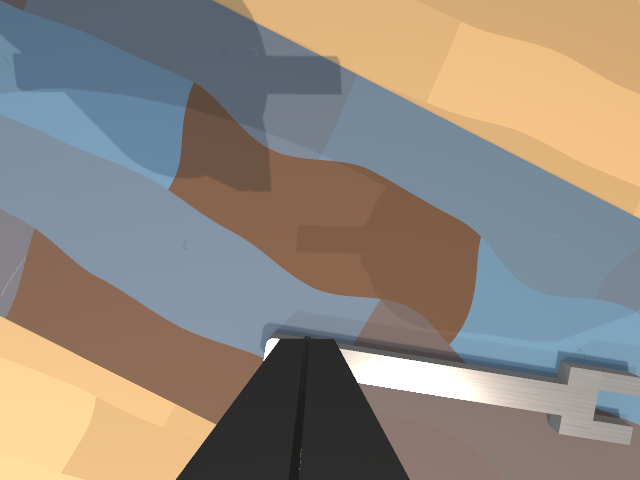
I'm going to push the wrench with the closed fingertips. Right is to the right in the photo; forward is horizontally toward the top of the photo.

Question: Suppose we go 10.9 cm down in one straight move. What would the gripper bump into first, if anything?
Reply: The table
